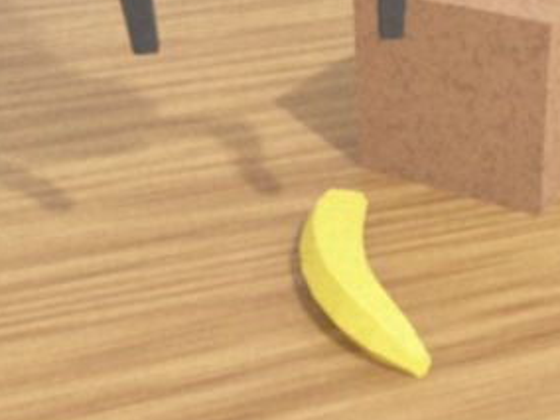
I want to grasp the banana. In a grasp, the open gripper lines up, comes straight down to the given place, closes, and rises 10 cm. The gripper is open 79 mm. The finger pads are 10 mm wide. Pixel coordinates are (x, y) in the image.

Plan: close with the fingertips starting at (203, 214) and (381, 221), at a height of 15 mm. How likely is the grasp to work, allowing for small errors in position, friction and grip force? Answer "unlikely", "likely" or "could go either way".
could go either way
